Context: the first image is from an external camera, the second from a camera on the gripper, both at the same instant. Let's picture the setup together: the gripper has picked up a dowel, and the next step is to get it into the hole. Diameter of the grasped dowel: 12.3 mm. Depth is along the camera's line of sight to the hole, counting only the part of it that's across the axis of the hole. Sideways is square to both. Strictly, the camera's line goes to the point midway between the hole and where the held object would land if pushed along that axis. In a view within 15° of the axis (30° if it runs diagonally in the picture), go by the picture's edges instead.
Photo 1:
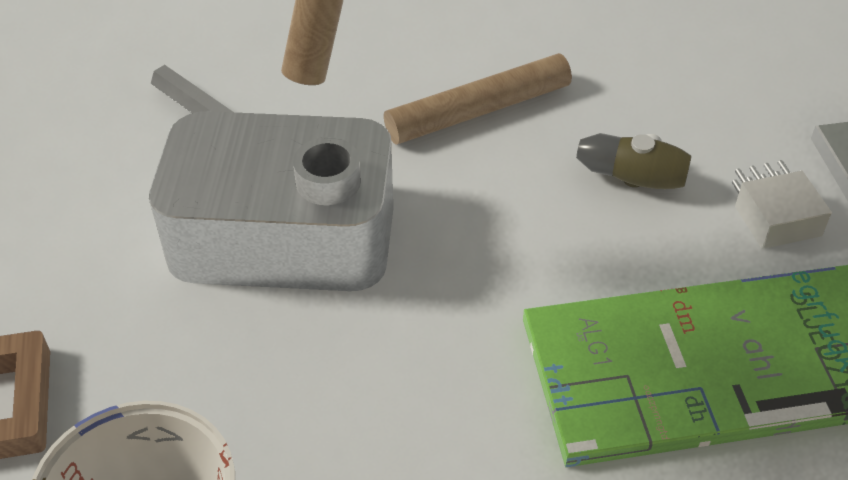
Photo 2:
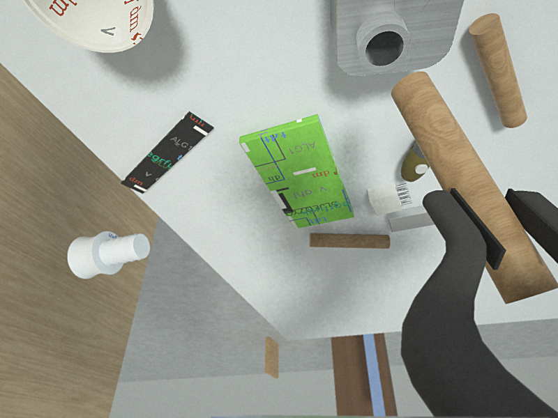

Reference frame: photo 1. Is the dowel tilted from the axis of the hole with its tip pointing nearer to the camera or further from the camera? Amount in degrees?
13 degrees nearer
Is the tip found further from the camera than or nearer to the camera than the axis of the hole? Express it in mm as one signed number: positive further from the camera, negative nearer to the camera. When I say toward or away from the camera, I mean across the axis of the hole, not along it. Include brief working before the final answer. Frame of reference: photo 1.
Photo 1: tip at [303, 74], hole at [326, 159]
Photo 2: tip at [409, 86], hole at [384, 49]
Let g be the gap along the axis, d the offset away from photo 1's camera, and s the offset to the right in photo 1
s ≈ -3.9 mm
In photo 1 it looks 23.7 mm out along the axis: 0.72 g + 0.7 d + 0.01 s = 23.7
In photo 2 it looks 3.9 mm across the axis (right is positive): 0.99 d - 0.15 s = 3.9
Solving: g = 29.7 mm, d = 3.3 mm
Final answer: 3.3
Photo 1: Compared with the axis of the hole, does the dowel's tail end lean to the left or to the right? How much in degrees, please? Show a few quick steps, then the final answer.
Tip at [303, 74]
20 mm back along its center line: [318, 6]
If it were straight, that would be at [296, 14]
The difference has a component of 21.9 px to the right
At about 3.85 px/mm, that's 21.9 / 3.85 = 5.7 mm
Its tail end leans asin(5.7 / 20) = 17° that way, so its tip points to the left
Final answer: 17 degrees right
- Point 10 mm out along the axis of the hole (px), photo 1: [323, 134]
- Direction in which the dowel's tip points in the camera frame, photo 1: [-0.25, 0.81, 0.53]
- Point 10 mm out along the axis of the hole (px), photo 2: [389, 64]
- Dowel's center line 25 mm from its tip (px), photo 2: [446, 149]
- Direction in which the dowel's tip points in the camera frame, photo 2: [-0.29, -0.87, 0.40]
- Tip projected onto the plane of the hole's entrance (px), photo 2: [392, 37]
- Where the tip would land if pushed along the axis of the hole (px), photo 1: [312, 153]
